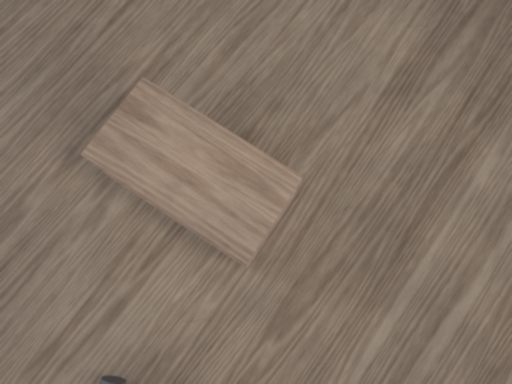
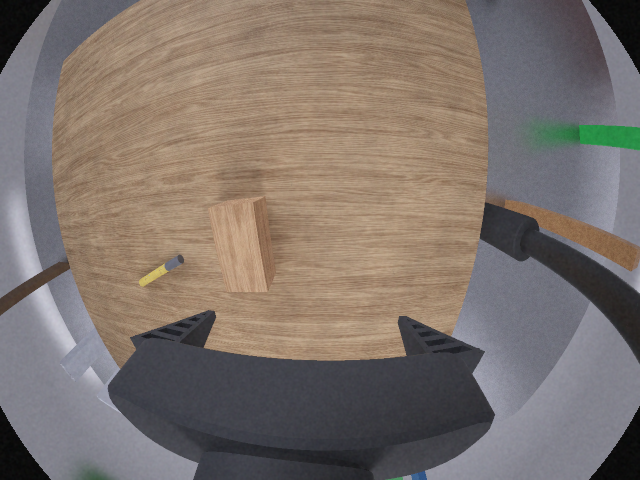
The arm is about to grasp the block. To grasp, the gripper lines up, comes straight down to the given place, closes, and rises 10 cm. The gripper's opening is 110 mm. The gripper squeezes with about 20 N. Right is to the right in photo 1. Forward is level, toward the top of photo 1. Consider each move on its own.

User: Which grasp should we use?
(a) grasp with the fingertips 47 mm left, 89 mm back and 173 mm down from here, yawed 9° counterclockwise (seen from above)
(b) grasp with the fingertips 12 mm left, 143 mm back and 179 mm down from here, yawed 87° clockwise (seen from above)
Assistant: (a)

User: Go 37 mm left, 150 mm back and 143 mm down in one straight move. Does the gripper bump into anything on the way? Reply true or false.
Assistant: false

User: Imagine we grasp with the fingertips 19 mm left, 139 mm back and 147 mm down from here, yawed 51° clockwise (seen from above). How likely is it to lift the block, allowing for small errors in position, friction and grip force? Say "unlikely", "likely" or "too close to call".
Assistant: unlikely

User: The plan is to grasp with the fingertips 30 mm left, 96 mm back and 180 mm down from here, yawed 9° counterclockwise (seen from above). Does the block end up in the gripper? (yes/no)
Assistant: yes

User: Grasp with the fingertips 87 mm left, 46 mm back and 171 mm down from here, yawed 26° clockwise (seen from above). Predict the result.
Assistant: It slips out as the fingers close.

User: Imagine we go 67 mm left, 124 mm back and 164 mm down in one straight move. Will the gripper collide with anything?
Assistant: Yes

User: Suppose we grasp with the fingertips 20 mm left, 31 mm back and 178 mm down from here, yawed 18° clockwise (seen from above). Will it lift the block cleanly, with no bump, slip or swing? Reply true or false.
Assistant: false

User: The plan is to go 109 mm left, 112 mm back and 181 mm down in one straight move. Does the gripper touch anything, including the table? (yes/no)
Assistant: yes

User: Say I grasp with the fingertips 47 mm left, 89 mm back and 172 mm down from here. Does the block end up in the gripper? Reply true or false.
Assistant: true

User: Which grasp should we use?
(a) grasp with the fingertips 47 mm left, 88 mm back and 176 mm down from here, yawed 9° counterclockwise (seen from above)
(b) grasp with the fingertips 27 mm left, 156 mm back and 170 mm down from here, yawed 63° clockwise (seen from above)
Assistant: (a)

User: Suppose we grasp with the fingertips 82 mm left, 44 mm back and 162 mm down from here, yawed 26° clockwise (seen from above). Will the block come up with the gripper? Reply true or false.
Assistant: false

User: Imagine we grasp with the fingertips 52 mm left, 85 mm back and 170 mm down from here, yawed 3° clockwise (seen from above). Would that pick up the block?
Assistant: Yes.

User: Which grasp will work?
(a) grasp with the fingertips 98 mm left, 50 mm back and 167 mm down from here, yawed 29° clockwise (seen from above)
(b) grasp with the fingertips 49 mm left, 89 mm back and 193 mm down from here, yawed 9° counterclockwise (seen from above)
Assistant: (b)

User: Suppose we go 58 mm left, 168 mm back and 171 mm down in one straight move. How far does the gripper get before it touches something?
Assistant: About 219 mm
